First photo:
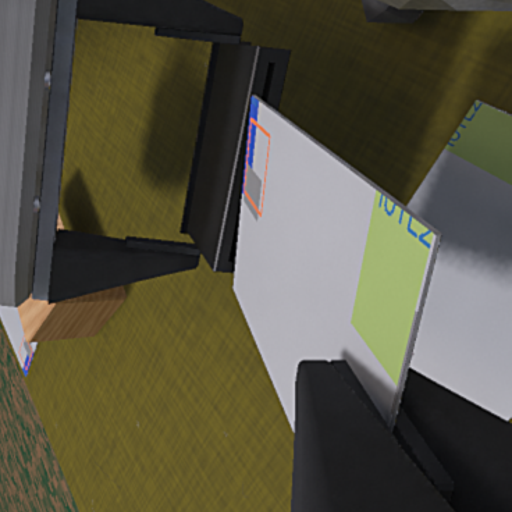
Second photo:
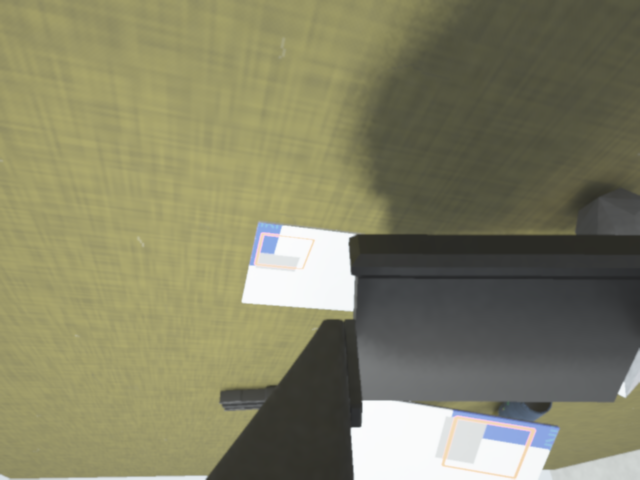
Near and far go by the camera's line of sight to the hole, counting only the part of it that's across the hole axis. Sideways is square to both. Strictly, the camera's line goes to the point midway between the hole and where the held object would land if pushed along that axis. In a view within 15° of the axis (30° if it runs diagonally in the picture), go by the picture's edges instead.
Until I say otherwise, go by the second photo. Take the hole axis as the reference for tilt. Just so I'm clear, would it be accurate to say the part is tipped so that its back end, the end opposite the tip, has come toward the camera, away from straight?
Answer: Yes
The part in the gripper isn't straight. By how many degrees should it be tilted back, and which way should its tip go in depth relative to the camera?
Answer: 6°, tip toward the camera
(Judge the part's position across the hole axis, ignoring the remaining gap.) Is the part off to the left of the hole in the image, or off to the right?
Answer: It's off to the left.
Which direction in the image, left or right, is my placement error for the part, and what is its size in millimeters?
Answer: Left, 5.9 mm
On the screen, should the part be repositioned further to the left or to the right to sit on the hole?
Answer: It should be repositioned further to the right.
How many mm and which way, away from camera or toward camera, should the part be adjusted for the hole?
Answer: 4.9 mm away from the camera.
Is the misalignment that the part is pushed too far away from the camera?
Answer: No
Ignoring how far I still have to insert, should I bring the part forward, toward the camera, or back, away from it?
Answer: I should bring it back.
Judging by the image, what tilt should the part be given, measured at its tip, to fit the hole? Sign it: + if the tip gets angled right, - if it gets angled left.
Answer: -3°
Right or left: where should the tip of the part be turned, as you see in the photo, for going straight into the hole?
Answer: left
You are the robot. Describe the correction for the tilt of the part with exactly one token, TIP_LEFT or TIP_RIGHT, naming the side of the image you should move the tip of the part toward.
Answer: TIP_LEFT
